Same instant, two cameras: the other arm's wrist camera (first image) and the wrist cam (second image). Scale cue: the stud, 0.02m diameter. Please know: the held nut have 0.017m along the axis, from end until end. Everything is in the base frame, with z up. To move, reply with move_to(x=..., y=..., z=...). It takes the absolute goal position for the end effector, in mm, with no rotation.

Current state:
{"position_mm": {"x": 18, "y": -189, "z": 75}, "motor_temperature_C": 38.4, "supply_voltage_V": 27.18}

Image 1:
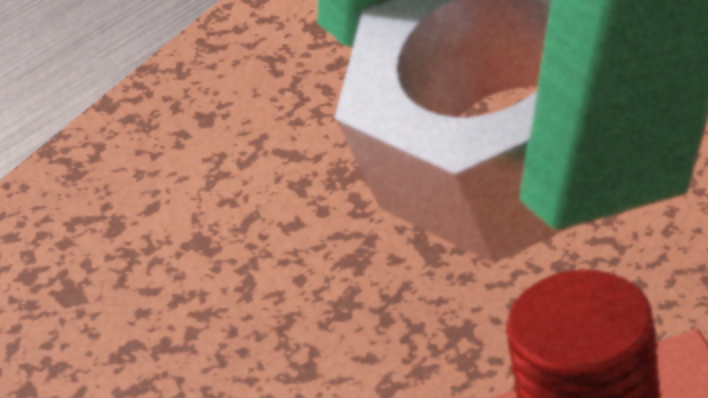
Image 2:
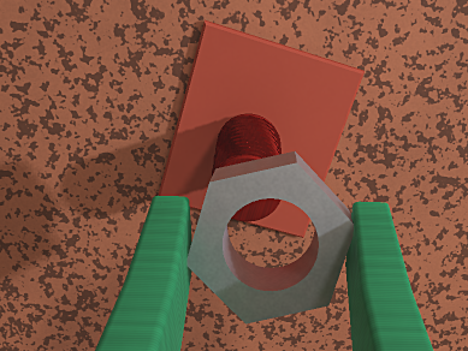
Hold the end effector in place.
move_to(x=18, y=-189, z=75)
